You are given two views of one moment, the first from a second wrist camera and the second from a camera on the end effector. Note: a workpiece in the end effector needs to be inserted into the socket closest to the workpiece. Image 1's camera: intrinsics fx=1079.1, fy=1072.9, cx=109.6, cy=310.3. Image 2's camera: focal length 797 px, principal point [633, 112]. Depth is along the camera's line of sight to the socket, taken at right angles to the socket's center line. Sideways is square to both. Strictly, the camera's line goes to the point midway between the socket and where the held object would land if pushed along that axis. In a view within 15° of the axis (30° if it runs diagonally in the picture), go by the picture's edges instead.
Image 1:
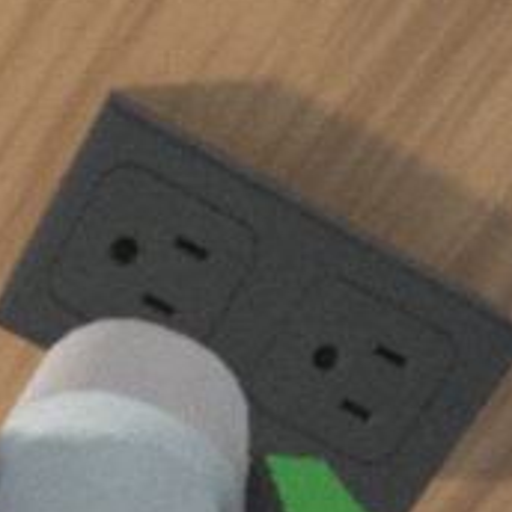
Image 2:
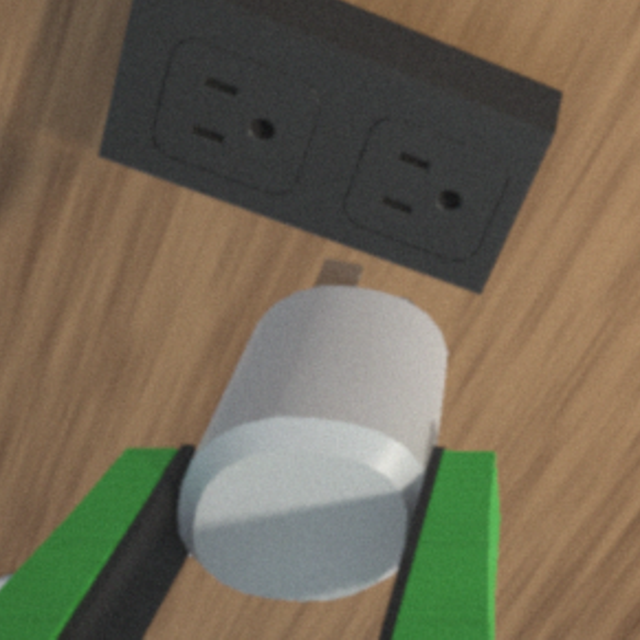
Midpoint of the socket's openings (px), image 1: [152, 265]
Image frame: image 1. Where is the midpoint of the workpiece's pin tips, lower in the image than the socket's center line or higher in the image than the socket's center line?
Lower
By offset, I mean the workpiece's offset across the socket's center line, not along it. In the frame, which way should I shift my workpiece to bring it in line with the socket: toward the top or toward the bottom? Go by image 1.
top
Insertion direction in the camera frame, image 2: [-0.01, -0.39, 0.92]
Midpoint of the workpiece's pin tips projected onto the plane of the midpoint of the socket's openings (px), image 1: [139, 294]
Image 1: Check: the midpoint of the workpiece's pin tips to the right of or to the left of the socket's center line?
Left
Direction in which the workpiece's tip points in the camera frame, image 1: [0.13, -0.27, 0.95]
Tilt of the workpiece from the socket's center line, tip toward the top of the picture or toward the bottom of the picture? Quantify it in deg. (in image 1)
0°
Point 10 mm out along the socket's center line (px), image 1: [154, 278]
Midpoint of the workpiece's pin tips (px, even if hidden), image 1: [145, 384]
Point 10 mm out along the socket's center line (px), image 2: [415, 213]
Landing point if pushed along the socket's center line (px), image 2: [431, 169]
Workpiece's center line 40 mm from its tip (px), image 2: [314, 484]
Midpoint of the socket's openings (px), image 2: [425, 192]
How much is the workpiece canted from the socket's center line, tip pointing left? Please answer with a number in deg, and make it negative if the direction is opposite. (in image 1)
-7
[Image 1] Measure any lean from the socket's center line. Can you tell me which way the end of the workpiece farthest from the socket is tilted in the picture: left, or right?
Left
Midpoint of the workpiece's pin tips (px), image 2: [367, 300]
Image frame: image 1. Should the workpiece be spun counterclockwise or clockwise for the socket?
Clockwise
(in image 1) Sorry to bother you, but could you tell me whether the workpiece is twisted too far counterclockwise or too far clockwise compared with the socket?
Counterclockwise
